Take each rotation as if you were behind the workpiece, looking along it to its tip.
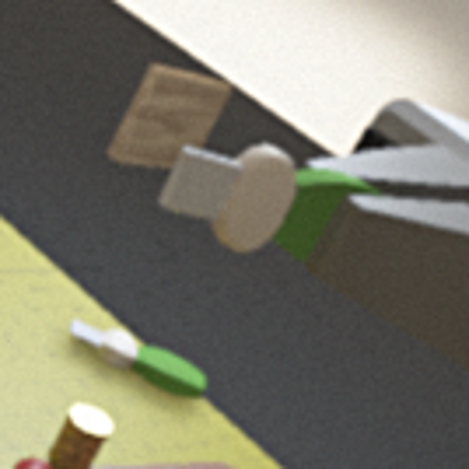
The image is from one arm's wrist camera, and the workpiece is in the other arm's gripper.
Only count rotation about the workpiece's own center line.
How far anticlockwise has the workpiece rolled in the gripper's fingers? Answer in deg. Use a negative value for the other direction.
-5
